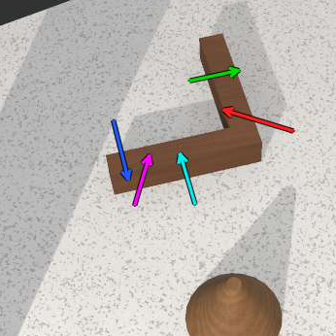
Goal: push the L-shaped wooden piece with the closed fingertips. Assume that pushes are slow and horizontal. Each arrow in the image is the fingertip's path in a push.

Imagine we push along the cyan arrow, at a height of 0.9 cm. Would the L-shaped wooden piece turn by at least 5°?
Yes.

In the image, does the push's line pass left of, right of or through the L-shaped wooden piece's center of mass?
Left of it

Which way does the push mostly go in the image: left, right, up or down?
up

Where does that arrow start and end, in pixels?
From (194, 203) to (180, 154)
